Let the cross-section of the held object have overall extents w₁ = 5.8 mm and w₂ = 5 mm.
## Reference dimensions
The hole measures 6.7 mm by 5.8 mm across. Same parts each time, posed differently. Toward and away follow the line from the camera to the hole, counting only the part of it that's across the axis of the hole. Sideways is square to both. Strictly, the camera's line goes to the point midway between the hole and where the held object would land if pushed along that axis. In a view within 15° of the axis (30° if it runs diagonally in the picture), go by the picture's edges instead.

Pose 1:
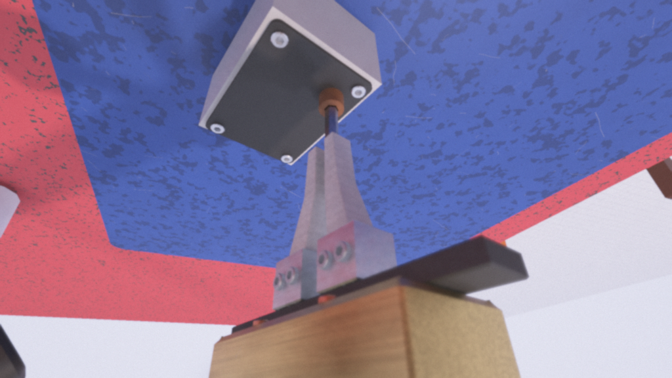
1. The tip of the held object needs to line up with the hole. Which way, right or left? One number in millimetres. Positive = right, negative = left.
0.0
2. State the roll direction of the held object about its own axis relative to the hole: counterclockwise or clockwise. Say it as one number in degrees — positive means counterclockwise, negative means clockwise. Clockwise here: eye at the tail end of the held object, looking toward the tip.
0
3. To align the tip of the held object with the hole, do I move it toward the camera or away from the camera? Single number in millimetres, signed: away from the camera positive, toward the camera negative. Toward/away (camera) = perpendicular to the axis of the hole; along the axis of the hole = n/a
0.0
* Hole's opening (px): (331, 110)
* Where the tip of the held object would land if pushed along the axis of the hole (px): (331, 110)
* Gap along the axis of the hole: 0.4 mm

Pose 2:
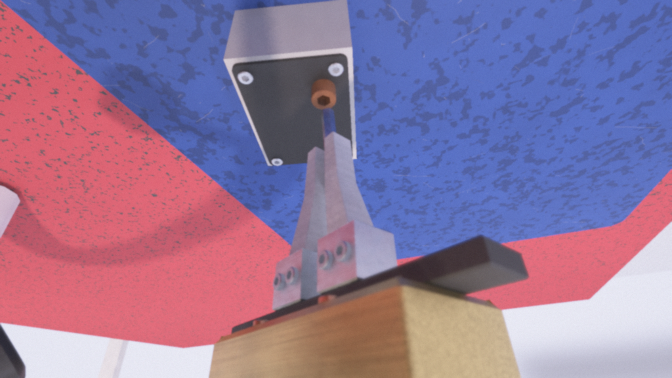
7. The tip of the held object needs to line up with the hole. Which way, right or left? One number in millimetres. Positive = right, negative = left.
-1.5
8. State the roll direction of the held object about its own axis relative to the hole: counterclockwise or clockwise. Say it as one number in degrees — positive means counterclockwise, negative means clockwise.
-21
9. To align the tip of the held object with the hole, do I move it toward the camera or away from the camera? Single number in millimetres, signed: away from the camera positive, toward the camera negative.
-0.9
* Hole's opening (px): (323, 100)
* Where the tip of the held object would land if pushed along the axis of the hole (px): (327, 102)
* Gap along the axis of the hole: 6.4 mm

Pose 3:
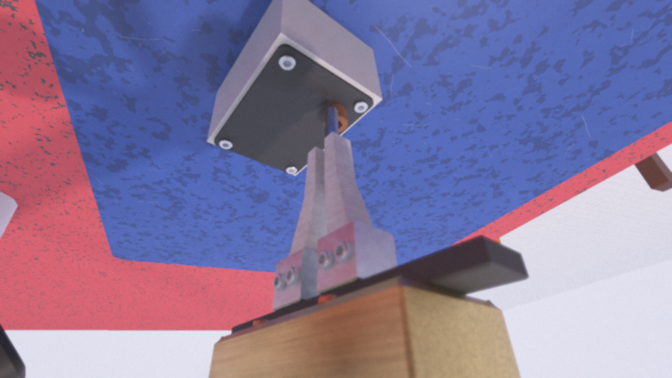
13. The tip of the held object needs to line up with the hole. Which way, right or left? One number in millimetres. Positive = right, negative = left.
+1.5
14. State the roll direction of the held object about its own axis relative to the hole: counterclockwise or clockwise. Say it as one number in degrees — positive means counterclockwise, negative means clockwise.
+8
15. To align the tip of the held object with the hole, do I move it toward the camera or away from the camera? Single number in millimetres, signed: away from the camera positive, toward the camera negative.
+9.6
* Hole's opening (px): (335, 125)
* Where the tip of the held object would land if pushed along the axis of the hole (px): (331, 110)
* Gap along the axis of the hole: 0.2 mm

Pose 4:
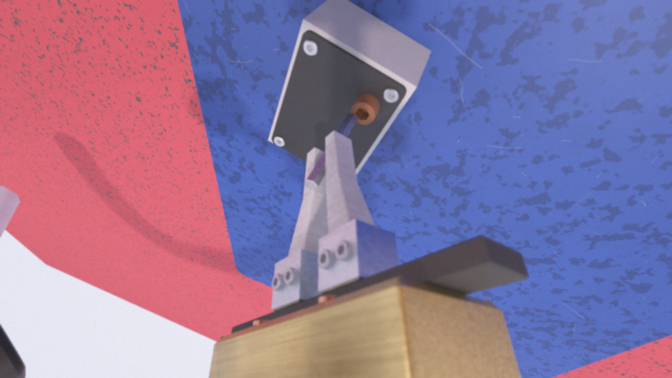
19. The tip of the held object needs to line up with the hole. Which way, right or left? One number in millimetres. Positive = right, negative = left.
+3.1
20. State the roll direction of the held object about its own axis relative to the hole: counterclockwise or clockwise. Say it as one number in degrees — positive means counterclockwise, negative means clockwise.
-1
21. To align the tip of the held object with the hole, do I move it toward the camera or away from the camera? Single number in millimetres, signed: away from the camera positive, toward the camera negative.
-2.5
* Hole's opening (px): (362, 114)
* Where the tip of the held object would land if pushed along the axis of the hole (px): (354, 114)
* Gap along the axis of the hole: 2.7 mm

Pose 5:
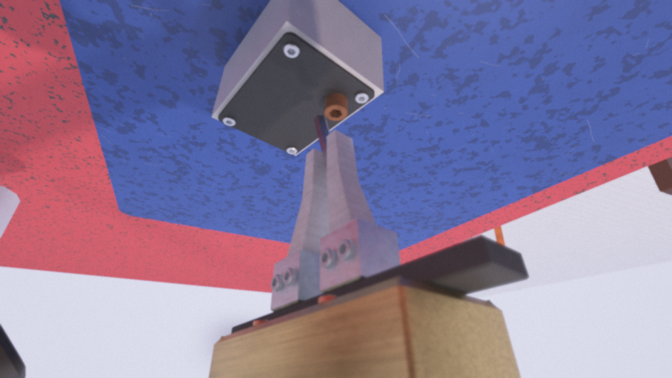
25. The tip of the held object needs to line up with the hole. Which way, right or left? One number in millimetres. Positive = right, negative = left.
+7.3
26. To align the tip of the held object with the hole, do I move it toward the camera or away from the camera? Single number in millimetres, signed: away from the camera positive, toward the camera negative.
+5.0
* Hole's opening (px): (335, 113)
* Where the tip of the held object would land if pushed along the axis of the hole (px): (320, 105)
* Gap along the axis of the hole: 8.1 mm

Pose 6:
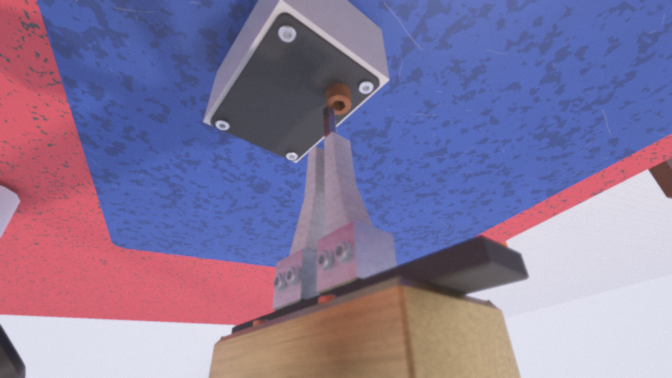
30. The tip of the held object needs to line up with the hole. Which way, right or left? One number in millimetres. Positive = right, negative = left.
+4.2
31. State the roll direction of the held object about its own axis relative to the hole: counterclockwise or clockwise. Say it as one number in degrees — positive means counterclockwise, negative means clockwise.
-14
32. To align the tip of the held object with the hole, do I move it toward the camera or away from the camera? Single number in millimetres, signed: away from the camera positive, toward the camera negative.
-2.1
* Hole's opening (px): (338, 105)
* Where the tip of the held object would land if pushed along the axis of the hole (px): (329, 109)
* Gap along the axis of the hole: 0.3 mm

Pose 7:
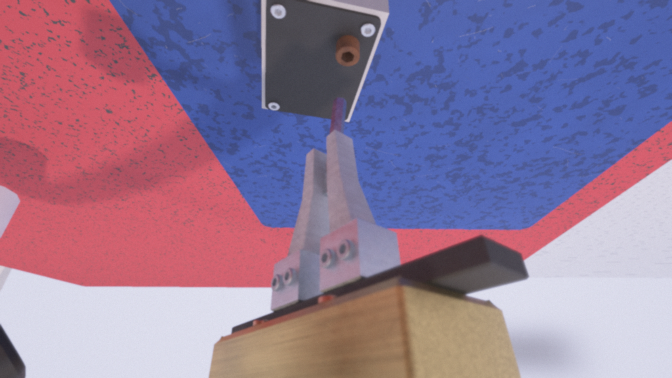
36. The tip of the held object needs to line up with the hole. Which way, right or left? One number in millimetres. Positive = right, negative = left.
+2.9
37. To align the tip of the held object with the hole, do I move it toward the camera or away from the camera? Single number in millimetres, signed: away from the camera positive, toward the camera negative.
+0.5
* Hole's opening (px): (347, 57)
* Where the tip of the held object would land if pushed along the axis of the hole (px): (341, 56)
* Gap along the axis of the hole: 27.8 mm
